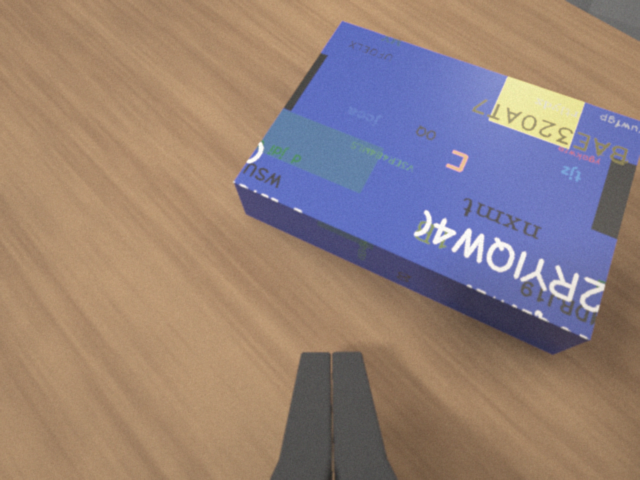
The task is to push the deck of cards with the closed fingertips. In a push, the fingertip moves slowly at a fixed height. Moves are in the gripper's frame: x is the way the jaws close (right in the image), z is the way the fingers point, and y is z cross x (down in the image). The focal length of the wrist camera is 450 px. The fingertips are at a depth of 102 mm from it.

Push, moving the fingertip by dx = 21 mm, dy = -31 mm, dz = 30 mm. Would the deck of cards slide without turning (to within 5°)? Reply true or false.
true
